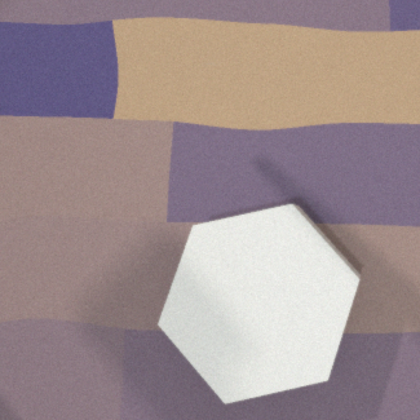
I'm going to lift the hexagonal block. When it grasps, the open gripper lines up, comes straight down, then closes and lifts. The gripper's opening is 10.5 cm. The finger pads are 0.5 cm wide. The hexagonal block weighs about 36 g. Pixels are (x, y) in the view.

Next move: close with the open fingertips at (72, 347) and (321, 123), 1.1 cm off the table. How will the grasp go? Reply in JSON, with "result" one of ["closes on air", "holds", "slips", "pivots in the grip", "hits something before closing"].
{"result": "slips"}
